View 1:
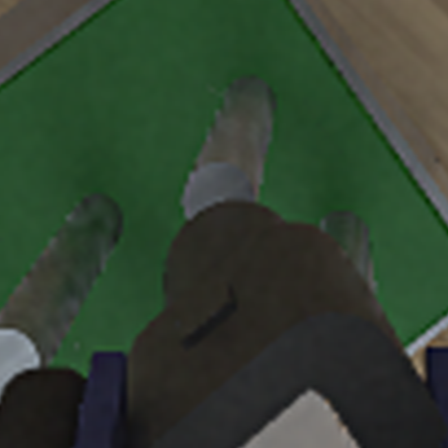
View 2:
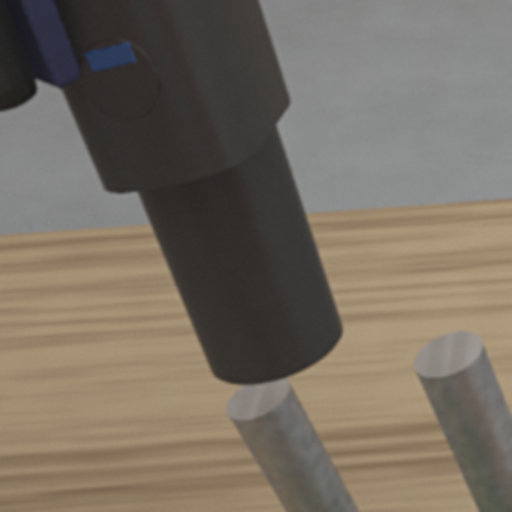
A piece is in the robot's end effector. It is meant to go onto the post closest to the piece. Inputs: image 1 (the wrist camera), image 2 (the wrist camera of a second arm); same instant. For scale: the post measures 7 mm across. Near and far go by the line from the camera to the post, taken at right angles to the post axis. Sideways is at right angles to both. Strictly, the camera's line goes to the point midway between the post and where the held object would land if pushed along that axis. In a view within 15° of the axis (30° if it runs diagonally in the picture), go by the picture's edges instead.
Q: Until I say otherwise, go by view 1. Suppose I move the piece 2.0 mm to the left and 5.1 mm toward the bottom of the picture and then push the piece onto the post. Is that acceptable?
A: Not yet. That move goes the wrong way. Tilt the piece's rear end 8 degrees to the left, pivoting on its leading end. Move the piece 2.0 mm to the left and 5.1 mm toward the top of the picture. Then guide it straight on.
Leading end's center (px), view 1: (235, 277)
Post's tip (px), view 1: (219, 201)
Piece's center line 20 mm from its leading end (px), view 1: (255, 353)
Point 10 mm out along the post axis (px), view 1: (210, 228)
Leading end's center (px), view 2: (277, 349)
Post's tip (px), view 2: (258, 397)
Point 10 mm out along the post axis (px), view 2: (213, 318)
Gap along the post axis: 5.8 mm
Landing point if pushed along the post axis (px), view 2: (302, 395)
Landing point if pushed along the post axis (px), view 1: (239, 259)
